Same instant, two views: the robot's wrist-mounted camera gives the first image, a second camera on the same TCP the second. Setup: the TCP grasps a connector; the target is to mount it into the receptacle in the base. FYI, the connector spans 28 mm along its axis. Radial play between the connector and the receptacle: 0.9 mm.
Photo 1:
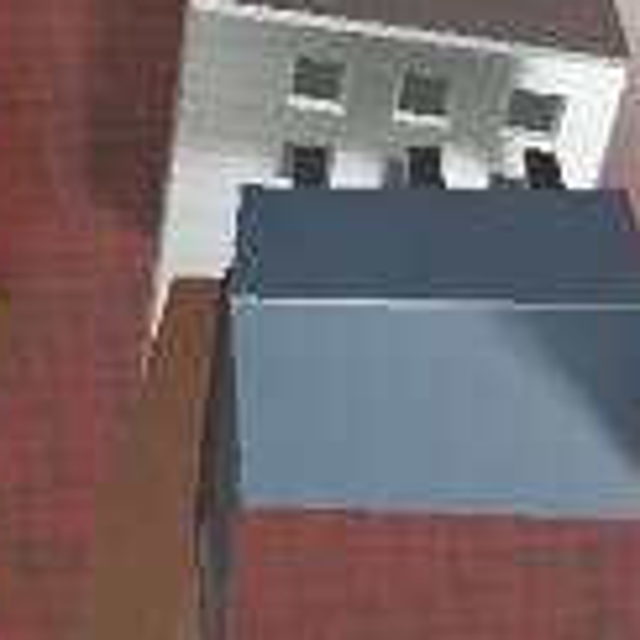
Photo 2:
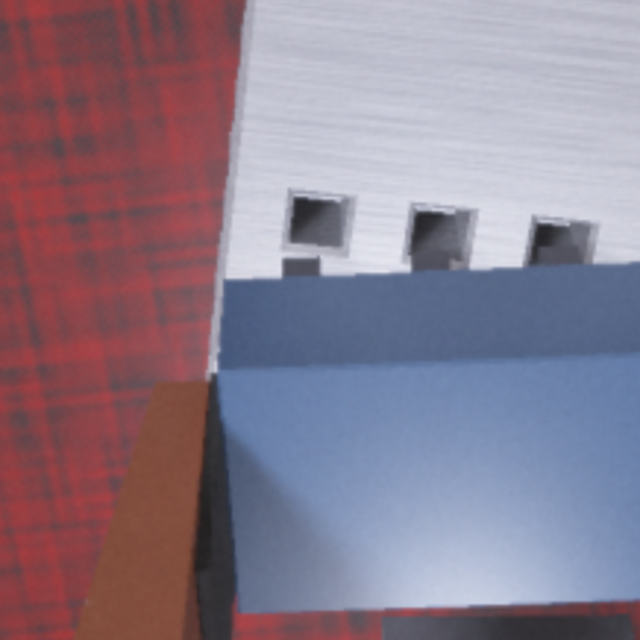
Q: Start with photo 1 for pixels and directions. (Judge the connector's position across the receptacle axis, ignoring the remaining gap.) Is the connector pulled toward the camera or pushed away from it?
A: pushed

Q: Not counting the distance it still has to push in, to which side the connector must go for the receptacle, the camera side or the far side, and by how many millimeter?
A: To the camera side, 1.2 mm.

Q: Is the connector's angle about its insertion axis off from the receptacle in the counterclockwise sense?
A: Yes.

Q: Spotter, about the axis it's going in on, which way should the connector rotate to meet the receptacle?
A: Clockwise

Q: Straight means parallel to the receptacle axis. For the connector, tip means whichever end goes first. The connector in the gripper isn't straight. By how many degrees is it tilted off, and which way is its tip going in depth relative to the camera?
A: 2°, tip away from the camera

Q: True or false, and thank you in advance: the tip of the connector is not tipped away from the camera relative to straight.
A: False
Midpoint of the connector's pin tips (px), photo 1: (424, 206)
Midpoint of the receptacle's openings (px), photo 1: (416, 142)
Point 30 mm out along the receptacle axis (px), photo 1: (429, 346)
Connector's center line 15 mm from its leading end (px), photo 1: (431, 306)
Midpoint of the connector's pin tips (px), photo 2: (430, 323)
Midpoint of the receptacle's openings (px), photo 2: (430, 291)
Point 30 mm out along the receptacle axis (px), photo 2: (448, 445)
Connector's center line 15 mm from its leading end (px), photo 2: (438, 406)
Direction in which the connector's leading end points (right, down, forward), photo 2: [0.02, -0.53, 0.85]
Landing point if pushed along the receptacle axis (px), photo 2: (426, 280)
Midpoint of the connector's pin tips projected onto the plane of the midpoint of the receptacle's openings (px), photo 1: (420, 150)
